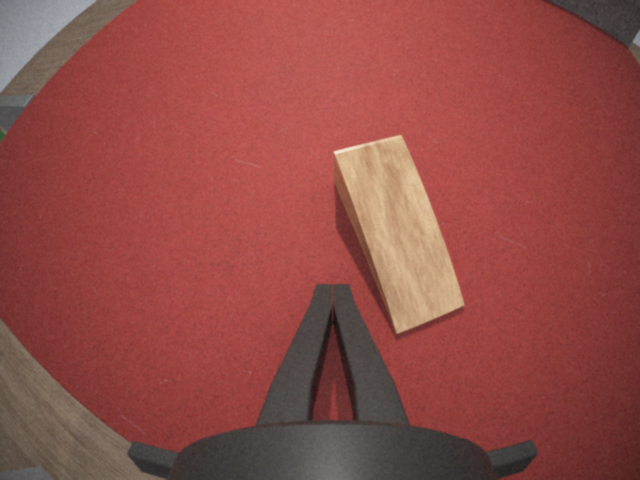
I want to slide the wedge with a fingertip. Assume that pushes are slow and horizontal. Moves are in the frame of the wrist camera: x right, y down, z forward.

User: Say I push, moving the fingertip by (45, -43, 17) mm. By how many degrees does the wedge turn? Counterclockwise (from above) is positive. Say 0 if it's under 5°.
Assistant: 35

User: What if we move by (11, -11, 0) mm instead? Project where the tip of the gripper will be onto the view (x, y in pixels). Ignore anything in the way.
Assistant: (352, 273)

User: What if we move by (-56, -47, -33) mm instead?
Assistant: (208, 197)
